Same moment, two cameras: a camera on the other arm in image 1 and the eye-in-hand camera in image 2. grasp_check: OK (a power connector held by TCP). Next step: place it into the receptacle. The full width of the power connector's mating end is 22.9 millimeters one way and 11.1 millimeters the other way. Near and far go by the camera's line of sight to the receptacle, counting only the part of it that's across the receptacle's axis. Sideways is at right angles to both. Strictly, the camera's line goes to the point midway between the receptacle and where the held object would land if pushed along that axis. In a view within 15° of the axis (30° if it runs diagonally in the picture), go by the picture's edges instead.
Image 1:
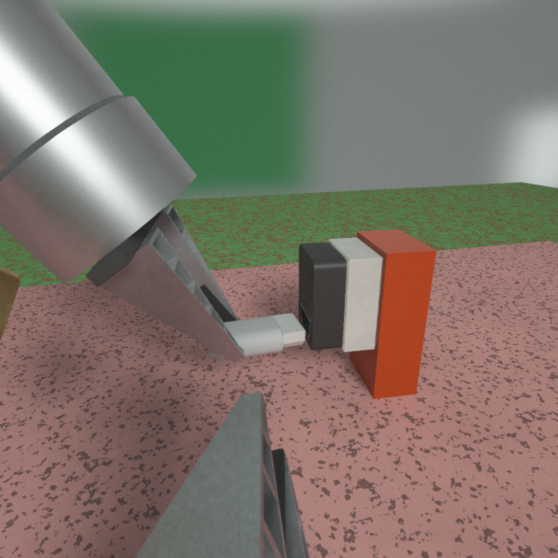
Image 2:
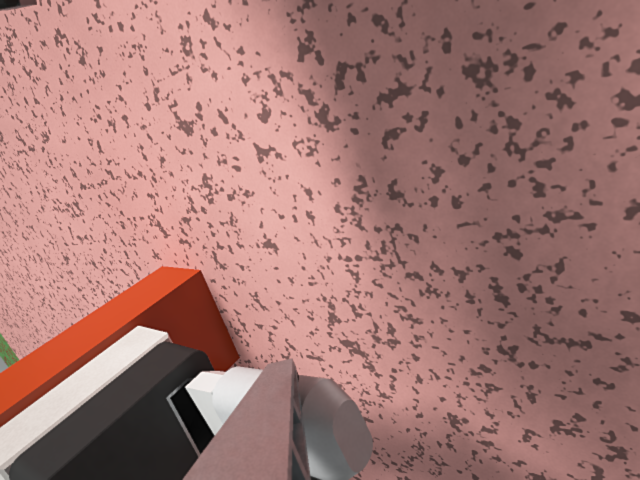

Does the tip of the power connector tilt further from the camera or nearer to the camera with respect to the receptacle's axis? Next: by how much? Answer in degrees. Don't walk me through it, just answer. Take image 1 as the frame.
further, 7 degrees
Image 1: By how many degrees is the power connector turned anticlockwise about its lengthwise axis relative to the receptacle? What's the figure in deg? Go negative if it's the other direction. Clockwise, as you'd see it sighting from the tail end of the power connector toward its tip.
0
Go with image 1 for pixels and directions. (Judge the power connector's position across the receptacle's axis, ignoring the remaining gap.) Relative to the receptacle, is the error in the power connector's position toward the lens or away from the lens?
Away from the lens
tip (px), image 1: [298, 329]
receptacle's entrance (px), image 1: [305, 321]
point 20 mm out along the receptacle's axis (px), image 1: [271, 324]
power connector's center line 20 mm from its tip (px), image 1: [265, 334]
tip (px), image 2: [216, 403]
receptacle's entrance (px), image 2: [199, 412]
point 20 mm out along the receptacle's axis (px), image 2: [244, 430]
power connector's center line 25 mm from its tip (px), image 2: [270, 416]
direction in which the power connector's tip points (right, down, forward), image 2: [-0.73, 0.10, 0.67]
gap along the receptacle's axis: 4.4 mm
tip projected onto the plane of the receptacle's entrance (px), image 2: [206, 400]
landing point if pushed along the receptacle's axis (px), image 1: [305, 328]
